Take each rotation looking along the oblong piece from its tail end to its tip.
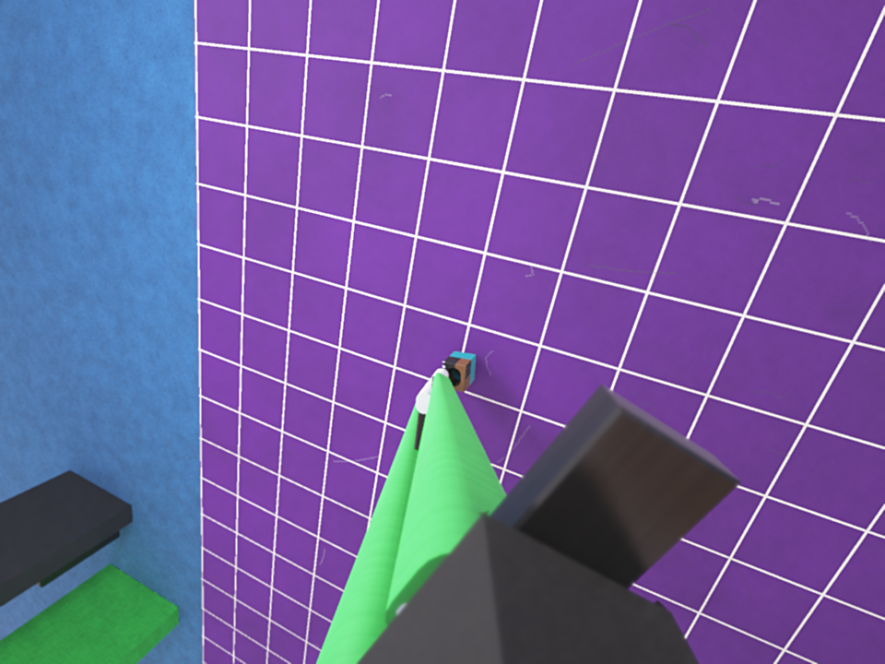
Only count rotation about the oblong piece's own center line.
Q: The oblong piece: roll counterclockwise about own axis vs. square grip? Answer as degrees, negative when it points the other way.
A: 31

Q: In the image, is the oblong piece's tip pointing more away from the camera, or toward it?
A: away
